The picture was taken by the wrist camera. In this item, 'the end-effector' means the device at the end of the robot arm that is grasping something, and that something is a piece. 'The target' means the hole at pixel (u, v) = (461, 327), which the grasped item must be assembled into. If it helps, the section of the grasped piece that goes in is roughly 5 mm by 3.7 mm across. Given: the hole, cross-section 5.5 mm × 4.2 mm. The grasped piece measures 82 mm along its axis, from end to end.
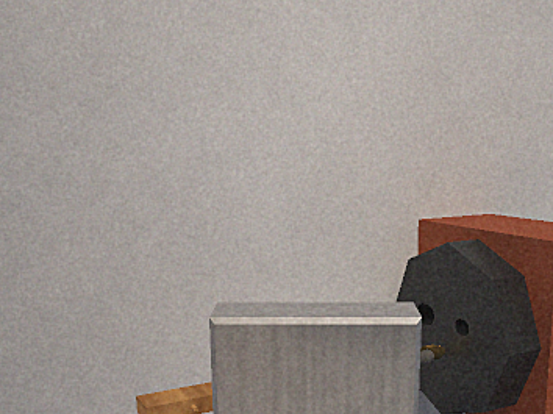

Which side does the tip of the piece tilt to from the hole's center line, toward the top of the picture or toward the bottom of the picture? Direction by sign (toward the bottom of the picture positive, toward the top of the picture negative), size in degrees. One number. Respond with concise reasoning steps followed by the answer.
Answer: Tip at (442, 350)
50 mm back along its center line: (276, 383)
If it were straight, that would be at (275, 382)
The difference has a component of 0.9 px toward the bottom of the picture
At about 4.23 px/mm, that's 0.9 / 4.23 = 0.2 mm
Its tail end leans asin(0.2 / 50) = 0° that way
=> 0
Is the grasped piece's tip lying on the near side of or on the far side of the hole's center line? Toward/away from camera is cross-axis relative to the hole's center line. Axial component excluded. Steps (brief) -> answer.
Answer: Tip at (442, 350), hole at (461, 327)
Gap along the axis ≈ 0.7 mm
Pushed straight in, it lands at (444, 350)
Its miss has a component of 21.7 px to the far side
Scale that way ≈ 2.36 px/mm
Offset = 21.7 / 2.36 = 9.2 mm
=> far side
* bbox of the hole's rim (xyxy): [455, 318, 468, 335]
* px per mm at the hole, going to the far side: 2.5
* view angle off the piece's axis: 52°
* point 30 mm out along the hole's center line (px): (364, 344)
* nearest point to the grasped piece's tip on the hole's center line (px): (459, 327)
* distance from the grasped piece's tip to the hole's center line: 10.5 mm
